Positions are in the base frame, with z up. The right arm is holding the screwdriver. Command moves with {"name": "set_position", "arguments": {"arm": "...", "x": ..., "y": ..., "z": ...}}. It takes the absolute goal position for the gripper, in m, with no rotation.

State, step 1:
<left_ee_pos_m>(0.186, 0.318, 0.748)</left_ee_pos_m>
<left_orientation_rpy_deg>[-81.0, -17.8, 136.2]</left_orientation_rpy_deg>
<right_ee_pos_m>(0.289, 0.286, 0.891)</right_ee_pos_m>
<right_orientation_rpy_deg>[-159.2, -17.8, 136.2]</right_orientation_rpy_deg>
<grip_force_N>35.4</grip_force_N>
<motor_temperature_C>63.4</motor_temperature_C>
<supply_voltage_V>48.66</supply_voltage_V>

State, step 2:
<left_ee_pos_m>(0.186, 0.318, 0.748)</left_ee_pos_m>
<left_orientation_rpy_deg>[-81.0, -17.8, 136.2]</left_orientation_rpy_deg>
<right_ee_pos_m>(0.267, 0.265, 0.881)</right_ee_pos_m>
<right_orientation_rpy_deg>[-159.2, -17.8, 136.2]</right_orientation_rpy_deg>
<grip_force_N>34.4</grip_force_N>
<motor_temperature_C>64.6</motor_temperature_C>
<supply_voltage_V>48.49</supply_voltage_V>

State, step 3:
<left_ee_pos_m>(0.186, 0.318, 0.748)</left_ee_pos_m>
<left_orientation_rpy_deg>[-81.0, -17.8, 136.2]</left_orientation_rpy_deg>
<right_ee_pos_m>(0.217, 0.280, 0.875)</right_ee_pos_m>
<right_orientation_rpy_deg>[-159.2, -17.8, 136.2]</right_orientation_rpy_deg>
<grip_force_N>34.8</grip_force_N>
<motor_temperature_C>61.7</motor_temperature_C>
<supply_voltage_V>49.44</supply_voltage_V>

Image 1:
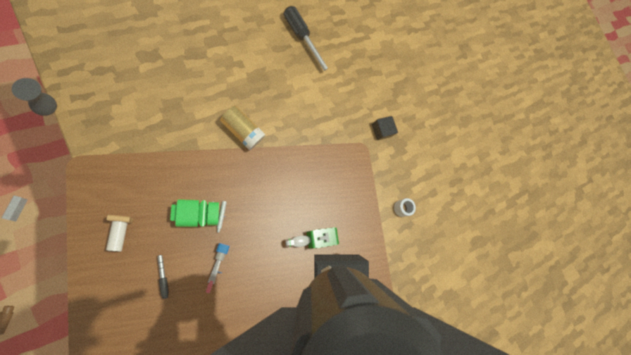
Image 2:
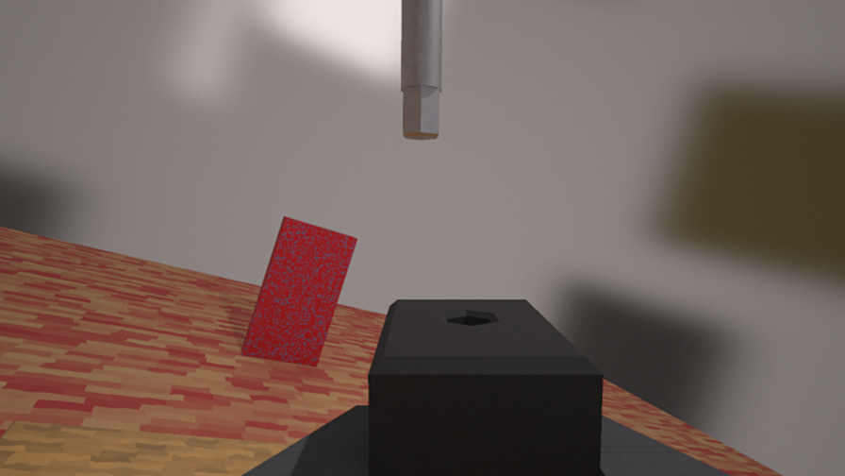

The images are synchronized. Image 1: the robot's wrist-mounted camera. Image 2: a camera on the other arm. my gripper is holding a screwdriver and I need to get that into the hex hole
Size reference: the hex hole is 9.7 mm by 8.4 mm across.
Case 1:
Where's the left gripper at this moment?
(0.186, 0.318, 0.748)
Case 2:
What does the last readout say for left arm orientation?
[-81.0, -17.8, 136.2]
